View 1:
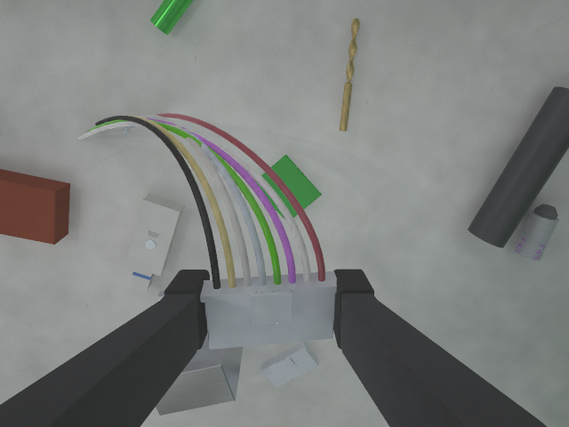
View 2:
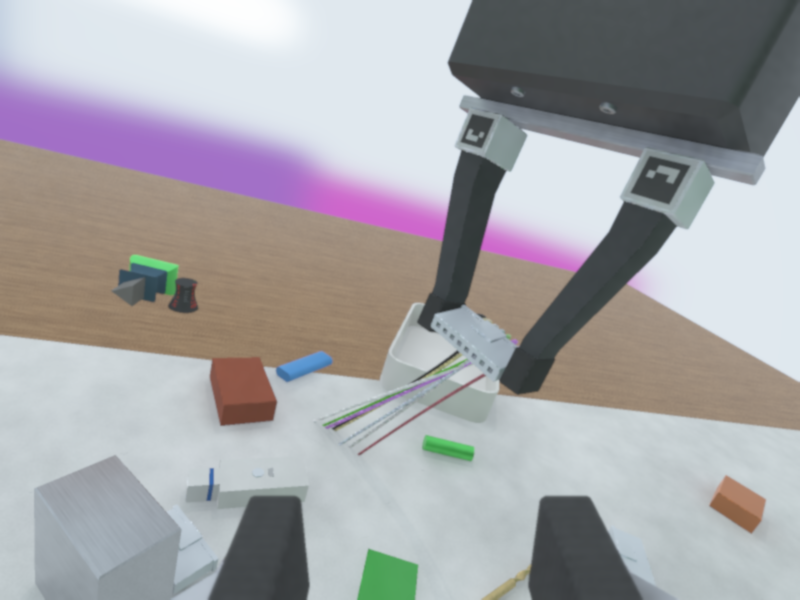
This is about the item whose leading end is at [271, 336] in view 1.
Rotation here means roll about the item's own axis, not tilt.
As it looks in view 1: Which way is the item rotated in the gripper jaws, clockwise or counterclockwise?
counterclockwise

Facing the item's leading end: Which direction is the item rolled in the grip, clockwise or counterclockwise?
clockwise

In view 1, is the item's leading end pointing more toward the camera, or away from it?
away

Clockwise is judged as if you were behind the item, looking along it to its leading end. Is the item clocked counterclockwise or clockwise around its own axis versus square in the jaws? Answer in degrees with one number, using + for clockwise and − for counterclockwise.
-7

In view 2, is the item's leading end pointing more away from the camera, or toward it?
toward
